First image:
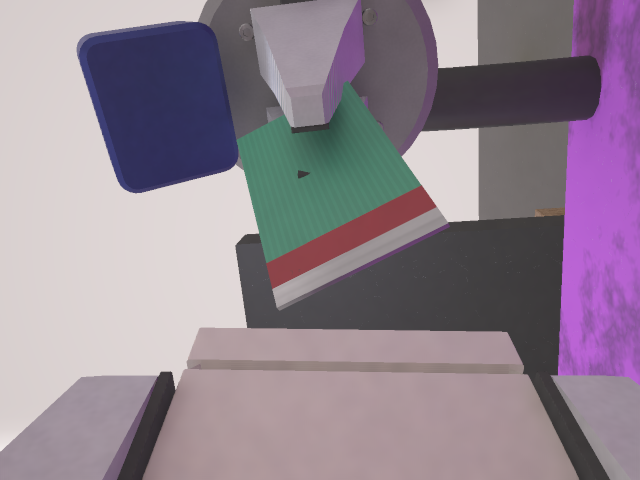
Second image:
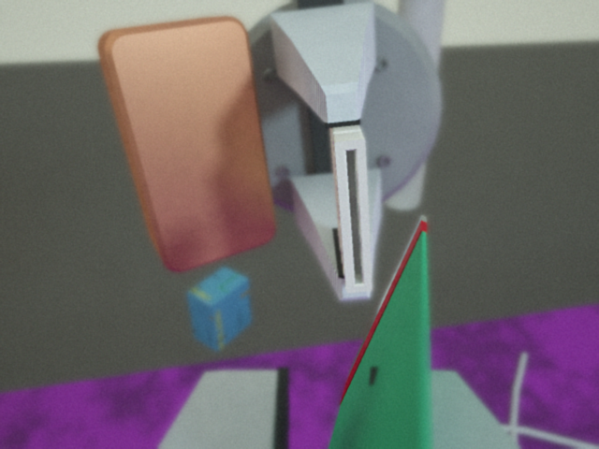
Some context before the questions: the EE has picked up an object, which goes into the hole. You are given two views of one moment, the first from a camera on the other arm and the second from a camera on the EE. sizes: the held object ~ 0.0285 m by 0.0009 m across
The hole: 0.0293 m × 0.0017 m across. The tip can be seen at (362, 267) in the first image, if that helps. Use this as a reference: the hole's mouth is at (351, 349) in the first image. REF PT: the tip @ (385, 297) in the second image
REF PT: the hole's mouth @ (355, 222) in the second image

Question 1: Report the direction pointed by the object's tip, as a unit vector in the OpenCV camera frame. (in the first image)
[0.24, 0.63, -0.74]
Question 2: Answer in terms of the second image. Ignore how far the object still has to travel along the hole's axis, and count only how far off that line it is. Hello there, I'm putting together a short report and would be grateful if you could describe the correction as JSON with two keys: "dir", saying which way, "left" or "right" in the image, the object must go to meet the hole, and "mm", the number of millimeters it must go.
{"dir": "left", "mm": 2}
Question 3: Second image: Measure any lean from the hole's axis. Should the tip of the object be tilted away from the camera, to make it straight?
No
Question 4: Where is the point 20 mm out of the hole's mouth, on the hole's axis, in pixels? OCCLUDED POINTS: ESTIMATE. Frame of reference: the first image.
(347, 257)
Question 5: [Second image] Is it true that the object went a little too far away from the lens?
Yes
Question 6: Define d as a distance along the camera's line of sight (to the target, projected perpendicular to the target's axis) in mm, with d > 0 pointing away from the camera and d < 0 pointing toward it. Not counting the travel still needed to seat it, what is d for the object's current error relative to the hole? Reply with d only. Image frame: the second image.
3
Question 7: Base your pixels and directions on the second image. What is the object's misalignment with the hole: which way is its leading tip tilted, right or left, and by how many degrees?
Right, 10 degrees
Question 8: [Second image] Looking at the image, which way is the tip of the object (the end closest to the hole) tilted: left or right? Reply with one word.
right
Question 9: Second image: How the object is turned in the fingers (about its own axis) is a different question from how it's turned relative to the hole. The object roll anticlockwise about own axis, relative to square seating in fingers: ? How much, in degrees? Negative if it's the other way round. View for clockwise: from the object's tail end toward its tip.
-20
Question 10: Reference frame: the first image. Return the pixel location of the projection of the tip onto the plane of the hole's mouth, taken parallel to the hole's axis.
(372, 367)
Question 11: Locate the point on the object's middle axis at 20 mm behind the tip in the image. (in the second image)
(372, 362)
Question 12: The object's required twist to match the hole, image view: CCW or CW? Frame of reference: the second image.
CCW
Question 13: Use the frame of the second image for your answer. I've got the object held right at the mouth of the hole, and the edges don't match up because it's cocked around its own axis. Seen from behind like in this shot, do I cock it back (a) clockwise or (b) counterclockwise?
b
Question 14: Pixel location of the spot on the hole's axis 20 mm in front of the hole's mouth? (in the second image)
(368, 281)
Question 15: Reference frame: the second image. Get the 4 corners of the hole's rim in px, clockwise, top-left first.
(345, 151), (355, 150), (363, 284), (355, 285)
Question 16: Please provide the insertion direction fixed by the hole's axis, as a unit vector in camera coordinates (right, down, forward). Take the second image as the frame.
[0.00, -0.46, 0.89]
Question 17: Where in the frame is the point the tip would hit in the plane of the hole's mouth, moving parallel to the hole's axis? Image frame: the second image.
(368, 232)
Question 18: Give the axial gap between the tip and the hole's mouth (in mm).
21
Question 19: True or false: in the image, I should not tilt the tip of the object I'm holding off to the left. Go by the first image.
False
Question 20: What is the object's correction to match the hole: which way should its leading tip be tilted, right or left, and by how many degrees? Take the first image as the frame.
Left, 14 degrees
